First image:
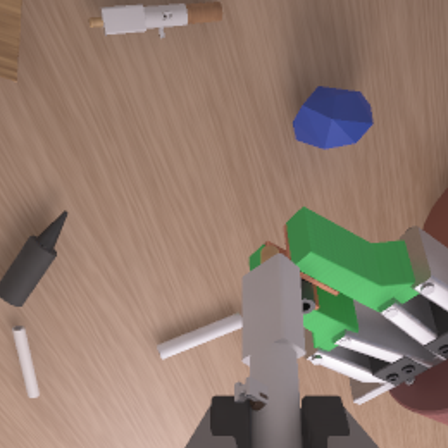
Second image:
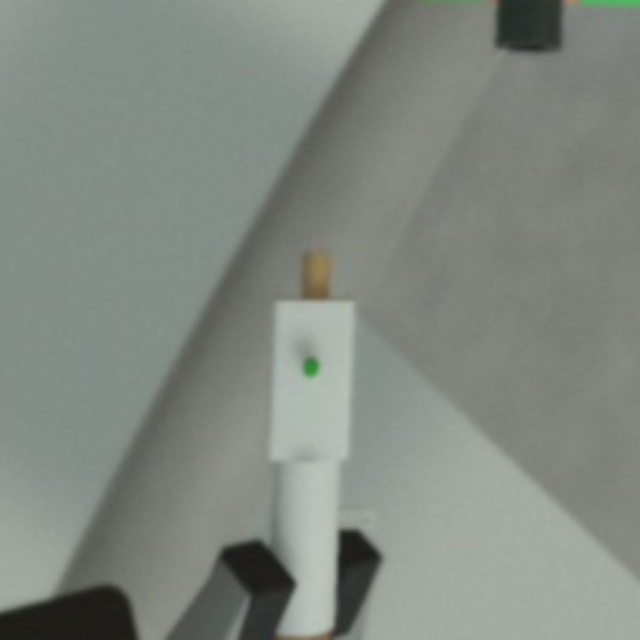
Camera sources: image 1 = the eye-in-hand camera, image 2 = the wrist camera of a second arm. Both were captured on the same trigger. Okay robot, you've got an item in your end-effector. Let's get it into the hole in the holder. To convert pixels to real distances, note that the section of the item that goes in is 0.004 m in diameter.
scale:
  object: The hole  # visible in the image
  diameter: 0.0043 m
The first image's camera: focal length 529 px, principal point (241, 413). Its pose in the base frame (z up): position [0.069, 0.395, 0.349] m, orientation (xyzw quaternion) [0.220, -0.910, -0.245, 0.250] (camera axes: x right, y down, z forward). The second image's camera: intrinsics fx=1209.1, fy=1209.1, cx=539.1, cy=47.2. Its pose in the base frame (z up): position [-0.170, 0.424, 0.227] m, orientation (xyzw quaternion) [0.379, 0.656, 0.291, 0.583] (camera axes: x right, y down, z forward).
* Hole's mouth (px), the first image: (303, 307)
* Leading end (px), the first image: (269, 251)
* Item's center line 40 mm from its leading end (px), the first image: (275, 410)
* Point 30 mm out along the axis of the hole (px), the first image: (312, 386)
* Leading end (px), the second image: (316, 252)
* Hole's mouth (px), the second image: (528, 48)
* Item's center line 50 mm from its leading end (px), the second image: (300, 618)
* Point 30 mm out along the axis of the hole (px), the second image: (517, 317)
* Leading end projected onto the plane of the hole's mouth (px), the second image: (327, 84)
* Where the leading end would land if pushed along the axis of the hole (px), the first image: (264, 178)
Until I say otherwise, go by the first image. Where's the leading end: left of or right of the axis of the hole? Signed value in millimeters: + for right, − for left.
-7.4
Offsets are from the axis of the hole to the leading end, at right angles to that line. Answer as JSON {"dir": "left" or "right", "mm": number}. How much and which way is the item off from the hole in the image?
{"dir": "left", "mm": 7.4}
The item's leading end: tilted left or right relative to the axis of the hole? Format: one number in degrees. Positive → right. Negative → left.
2
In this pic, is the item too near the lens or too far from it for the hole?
Too near
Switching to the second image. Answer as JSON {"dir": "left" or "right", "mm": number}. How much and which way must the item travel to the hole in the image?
{"dir": "right", "mm": 25.3}
